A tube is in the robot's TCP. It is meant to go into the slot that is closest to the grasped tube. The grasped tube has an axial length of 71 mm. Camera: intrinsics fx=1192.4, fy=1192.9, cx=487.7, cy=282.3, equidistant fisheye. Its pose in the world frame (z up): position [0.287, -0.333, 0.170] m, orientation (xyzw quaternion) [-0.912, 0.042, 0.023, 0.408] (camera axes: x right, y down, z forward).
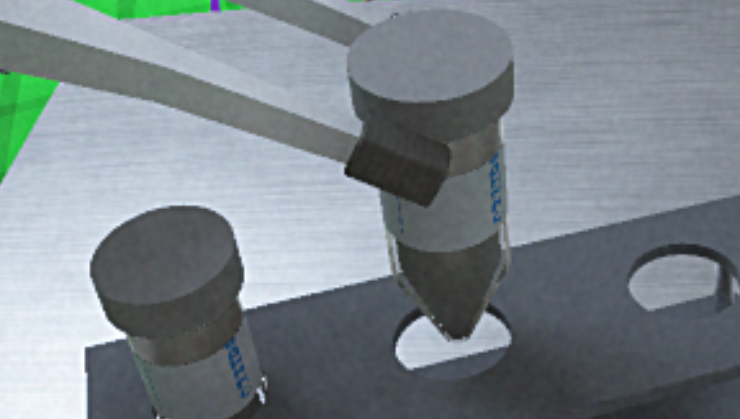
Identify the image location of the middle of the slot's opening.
[452, 336]

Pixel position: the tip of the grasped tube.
[457, 332]

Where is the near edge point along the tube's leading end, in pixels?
[459, 343]

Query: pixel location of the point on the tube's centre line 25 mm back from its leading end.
[448, 246]

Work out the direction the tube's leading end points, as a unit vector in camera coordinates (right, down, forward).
[0.05, 0.71, 0.70]

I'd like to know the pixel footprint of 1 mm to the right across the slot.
4.7

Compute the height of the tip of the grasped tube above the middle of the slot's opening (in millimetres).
1.3

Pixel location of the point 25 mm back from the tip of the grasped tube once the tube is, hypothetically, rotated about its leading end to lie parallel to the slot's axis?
[445, 242]

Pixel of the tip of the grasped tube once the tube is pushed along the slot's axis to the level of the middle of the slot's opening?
[458, 337]

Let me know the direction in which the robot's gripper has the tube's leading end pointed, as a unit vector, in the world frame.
[-0.02, 0.05, -1.00]

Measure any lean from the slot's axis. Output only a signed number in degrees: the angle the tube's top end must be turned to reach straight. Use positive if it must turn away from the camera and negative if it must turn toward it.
3

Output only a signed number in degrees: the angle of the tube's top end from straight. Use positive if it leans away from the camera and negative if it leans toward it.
-3

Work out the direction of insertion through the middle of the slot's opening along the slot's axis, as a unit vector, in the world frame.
[0.00, 0.00, -1.00]

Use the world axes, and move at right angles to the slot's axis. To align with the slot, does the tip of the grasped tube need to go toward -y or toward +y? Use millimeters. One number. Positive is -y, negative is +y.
-0.2
